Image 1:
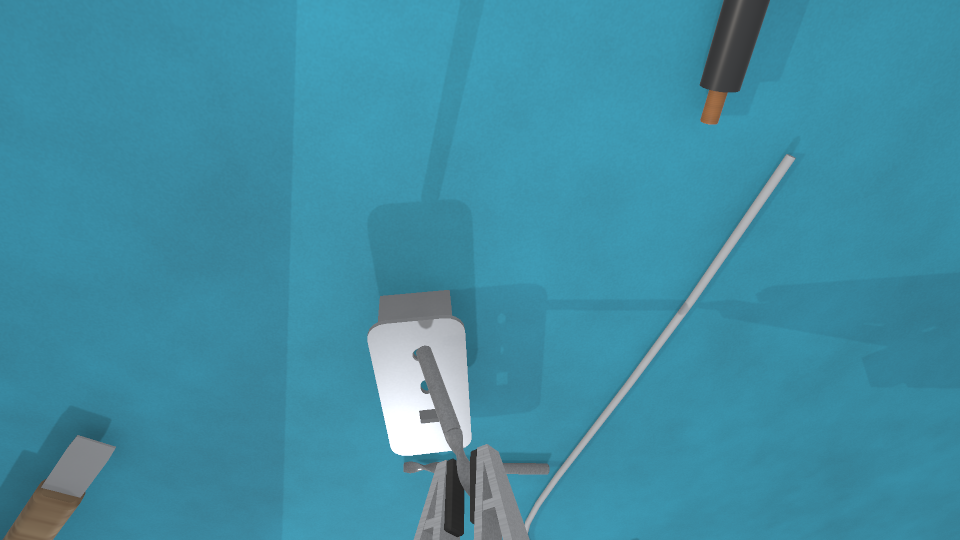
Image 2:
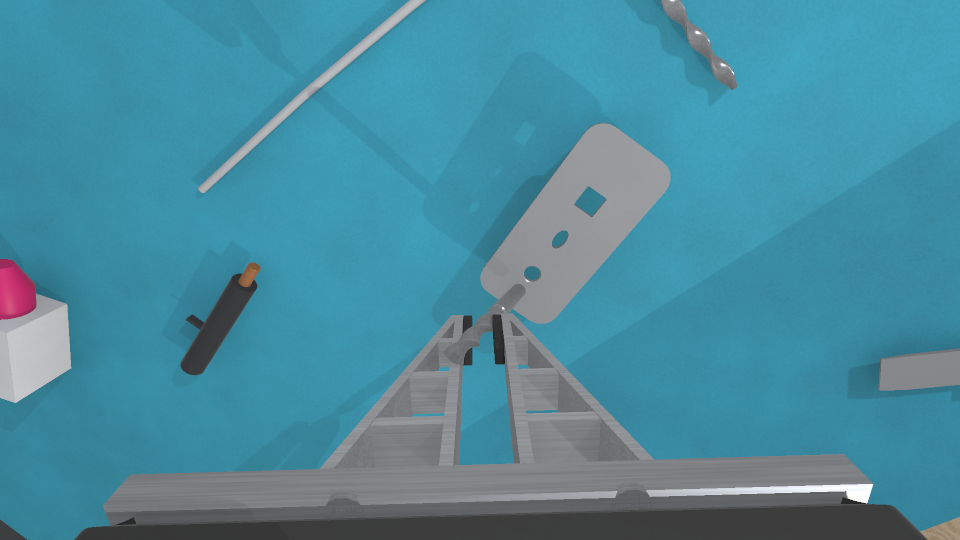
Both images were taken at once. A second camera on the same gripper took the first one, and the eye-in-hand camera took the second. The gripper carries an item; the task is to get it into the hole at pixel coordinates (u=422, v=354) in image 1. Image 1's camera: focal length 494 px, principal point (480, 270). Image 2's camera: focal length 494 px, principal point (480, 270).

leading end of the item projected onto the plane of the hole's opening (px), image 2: (519, 285)

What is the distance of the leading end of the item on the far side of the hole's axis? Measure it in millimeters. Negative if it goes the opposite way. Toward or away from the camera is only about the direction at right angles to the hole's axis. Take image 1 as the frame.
-5.8

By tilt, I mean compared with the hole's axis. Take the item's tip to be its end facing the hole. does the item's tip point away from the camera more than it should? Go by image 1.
no

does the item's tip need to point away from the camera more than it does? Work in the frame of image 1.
yes

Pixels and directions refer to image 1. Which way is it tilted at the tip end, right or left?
left

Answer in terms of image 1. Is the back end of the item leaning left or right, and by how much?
Right, 14°
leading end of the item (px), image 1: (423, 350)
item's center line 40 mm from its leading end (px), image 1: (466, 469)
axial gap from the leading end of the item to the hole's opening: 3.8 mm
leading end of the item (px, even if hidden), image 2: (518, 290)
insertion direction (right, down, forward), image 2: [0.14, -0.38, 0.92]
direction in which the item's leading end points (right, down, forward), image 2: [0.27, -0.17, 0.95]
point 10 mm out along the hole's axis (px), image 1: (422, 378)
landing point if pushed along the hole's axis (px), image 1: (423, 341)
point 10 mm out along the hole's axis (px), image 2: (530, 286)
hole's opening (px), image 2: (531, 274)
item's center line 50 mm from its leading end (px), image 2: (475, 335)

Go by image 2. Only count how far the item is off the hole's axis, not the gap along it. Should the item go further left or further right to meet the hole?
right

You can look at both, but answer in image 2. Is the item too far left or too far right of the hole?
left

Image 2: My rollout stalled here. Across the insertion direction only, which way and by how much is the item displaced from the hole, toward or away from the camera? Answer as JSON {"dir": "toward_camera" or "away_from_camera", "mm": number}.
{"dir": "away_from_camera", "mm": 4.6}

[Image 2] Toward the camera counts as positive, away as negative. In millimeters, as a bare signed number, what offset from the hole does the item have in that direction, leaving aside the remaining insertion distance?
-4.6
